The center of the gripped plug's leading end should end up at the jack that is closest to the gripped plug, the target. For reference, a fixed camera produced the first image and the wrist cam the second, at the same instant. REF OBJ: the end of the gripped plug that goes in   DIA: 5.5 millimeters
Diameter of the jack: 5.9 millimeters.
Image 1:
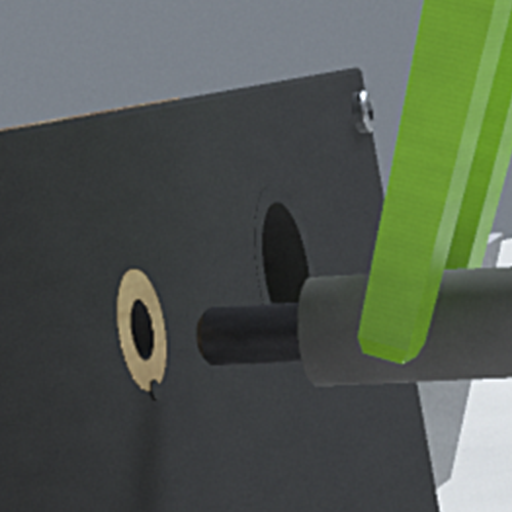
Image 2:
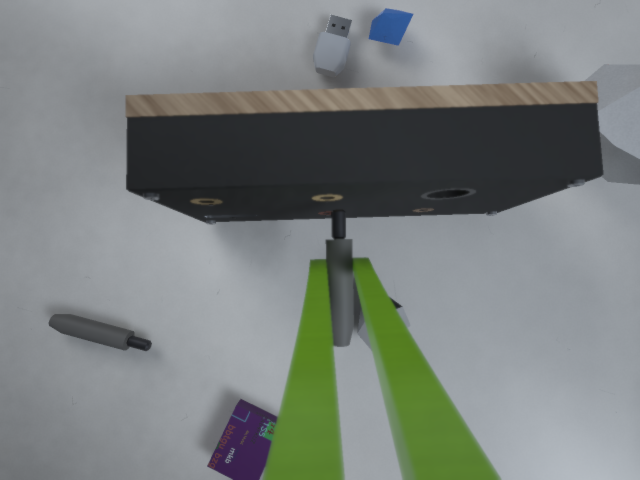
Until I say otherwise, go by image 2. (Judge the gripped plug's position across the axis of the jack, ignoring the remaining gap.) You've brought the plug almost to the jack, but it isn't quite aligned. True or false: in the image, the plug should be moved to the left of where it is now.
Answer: True

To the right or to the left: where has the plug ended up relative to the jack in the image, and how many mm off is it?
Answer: To the right, 4 mm

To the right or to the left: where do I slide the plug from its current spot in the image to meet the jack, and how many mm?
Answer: To the left, 4 mm

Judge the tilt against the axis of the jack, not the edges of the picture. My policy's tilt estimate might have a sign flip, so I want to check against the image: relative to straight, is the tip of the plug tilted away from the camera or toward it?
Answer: The tip is tilted toward the camera.

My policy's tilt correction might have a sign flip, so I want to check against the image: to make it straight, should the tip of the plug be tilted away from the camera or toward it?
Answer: The tip should be tilted away from the camera.

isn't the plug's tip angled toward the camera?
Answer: yes

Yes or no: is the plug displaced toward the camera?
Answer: No
